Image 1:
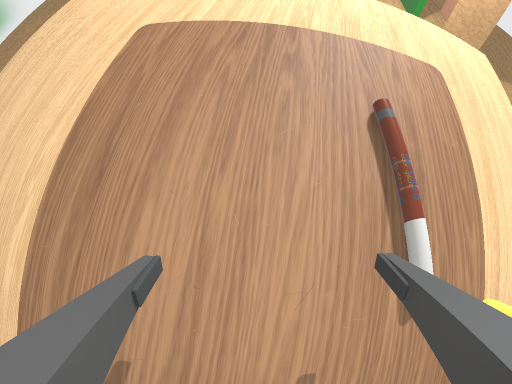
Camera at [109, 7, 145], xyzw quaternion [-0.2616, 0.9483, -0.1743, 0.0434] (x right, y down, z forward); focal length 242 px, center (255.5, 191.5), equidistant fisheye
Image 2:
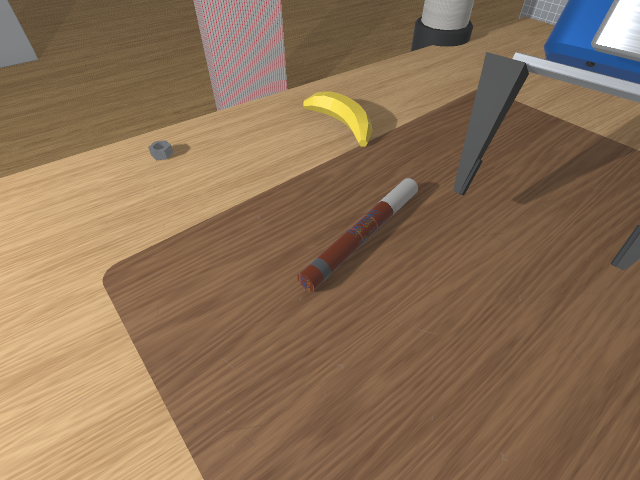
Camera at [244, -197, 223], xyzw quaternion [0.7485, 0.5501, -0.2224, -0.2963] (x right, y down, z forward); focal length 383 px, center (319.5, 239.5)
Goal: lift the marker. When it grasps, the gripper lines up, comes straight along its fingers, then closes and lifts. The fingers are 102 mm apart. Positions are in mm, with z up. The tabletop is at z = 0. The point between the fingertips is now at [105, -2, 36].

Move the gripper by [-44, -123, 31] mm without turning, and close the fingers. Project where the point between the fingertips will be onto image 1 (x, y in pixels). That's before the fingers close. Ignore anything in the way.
[439, 98]

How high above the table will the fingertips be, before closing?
67 mm

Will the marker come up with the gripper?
No

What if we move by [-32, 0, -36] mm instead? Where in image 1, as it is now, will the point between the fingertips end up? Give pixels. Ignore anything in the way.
[312, 294]

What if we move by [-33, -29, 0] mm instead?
[360, 246]

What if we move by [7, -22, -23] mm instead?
[277, 229]

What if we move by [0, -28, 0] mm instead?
[300, 214]

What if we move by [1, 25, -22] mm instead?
[242, 307]

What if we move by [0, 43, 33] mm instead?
[208, 371]

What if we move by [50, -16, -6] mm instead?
[203, 188]
